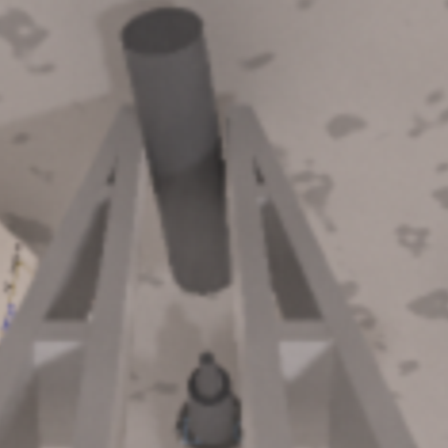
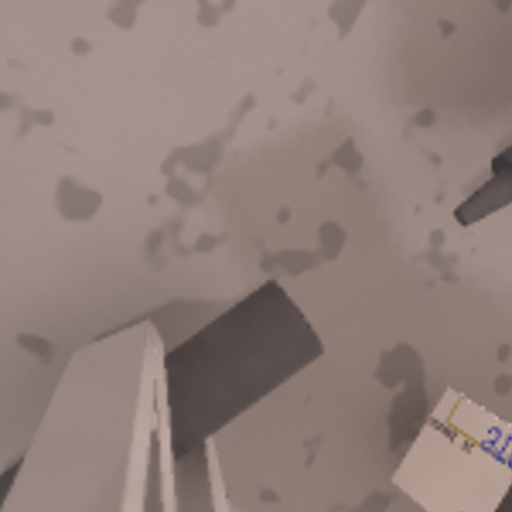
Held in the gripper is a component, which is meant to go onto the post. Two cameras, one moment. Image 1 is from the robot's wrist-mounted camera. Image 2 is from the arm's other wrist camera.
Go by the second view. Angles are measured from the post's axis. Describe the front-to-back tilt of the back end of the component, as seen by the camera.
Leaning away from the camera

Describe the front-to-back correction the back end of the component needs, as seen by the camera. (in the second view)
Leaning toward the camera

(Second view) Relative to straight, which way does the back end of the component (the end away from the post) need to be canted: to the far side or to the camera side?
Camera side

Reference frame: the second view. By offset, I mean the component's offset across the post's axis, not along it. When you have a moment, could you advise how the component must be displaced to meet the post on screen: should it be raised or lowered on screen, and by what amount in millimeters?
Lowered, 1.5 mm
